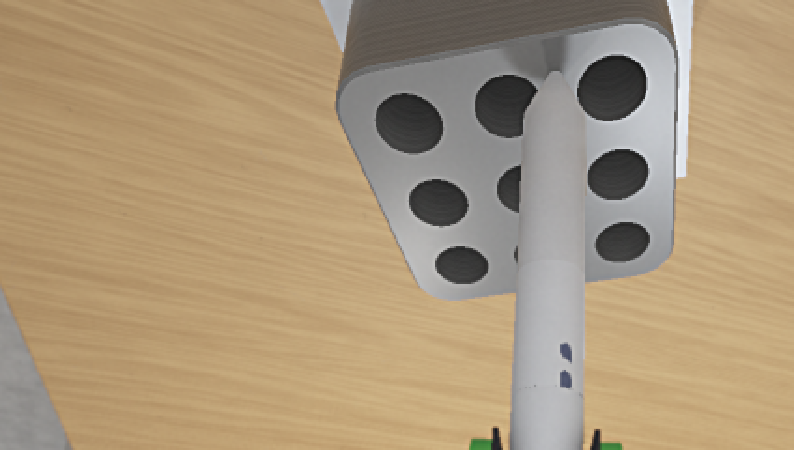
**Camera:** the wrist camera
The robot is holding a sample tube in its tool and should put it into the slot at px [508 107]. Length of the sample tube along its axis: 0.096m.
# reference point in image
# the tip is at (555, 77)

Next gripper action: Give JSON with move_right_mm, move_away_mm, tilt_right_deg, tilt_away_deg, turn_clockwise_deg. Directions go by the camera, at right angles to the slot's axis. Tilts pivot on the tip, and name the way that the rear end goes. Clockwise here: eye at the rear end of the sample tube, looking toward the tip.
{"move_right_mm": -10.0, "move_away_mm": 6.5, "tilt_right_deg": 4, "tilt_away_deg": -9, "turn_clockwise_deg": 0}
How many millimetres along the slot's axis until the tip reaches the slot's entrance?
0.4 mm
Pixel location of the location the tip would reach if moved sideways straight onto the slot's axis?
(508, 109)
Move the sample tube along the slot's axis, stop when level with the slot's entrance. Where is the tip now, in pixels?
(555, 75)
